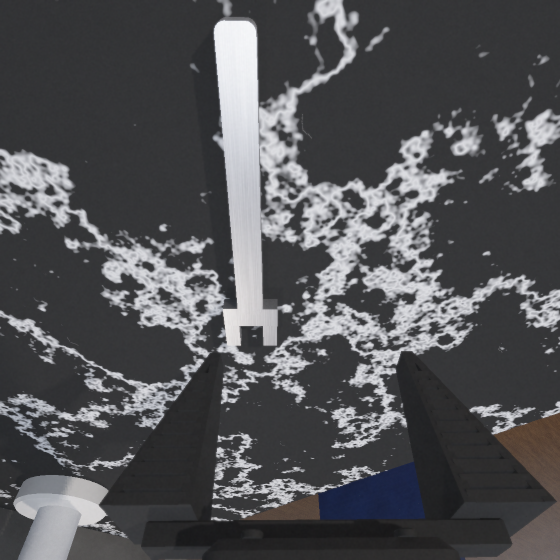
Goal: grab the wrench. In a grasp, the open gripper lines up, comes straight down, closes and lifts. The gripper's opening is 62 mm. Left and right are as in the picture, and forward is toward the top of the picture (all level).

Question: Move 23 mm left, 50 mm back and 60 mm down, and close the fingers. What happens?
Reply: The fingers miss it, and close on air.
